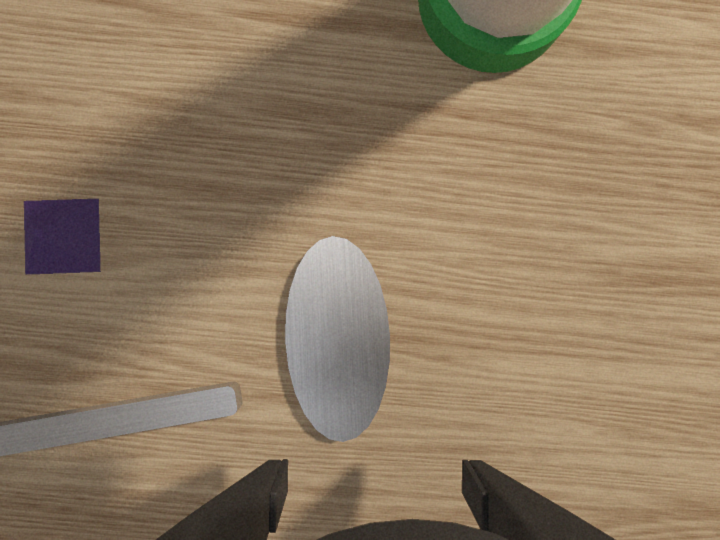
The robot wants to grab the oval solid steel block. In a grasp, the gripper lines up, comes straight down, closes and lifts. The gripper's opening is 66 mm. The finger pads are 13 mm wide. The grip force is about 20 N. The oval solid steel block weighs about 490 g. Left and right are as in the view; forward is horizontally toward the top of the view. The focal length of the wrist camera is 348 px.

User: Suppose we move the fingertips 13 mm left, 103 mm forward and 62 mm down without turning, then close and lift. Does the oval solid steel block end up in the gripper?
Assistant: No.
